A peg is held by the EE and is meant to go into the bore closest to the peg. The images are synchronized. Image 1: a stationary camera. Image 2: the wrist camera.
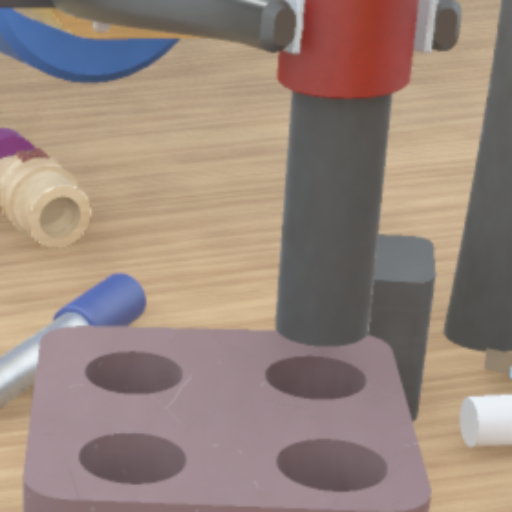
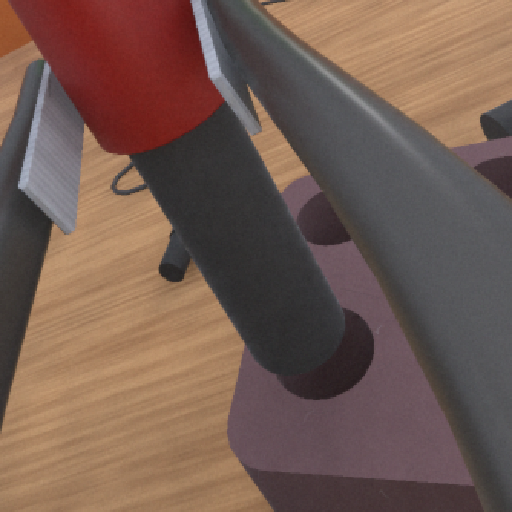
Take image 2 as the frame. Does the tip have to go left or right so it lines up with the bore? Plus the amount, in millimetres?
Right, 2.6 mm
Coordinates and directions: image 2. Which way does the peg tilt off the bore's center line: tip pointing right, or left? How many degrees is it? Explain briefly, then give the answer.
Tip at (295, 328)
50 mm back along its center line: (192, 150)
If it were straight, that would be at (190, 150)
The difference has a component of 2.1 px right
At about 5.2 px/mm, that's 2.1 / 5.2 = 0.4 mm
Its top leans asin(0.4 / 50) = 0° that way
So: 0°
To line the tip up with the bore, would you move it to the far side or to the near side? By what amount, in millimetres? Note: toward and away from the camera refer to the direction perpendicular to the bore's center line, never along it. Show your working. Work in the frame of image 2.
Image 2: tip at (295, 328), bore at (321, 349)
Image 1: tip at (321, 327), bore at (315, 377)
Let g be the gap along the axis, d the offset away from image 2's camera, and s the offset to the right in image 2
s ≈ -2.6 mm
In image 2 it looks 5.8 mm out along the axis: 0.68 g + 0.74 d + 0.01 s = 5.8
In image 1 it looks 12.1 mm out along the axis: 0.9 g - 0.34 d - 0.28 s = 12.1
Solving: g = 11.6 mm, d = -2.8 mm
So: Far side, 2.8 mm
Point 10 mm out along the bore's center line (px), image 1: (319, 339)
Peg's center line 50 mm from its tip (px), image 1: (338, 126)
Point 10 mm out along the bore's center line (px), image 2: (303, 319)
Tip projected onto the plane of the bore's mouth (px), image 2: (316, 364)
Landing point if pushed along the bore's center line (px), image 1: (317, 370)
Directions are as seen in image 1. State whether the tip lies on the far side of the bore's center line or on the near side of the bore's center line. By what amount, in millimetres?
Far side, 3.8 mm
